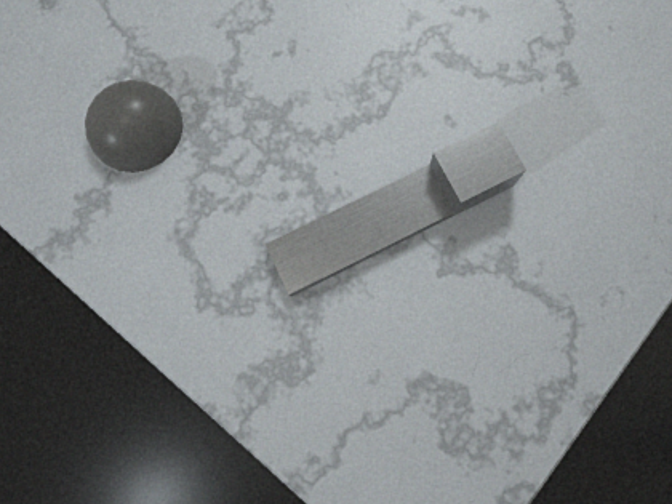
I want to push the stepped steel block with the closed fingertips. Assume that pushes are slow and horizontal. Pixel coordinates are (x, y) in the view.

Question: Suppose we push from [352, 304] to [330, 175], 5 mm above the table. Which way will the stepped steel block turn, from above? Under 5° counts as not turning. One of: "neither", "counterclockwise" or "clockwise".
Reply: clockwise
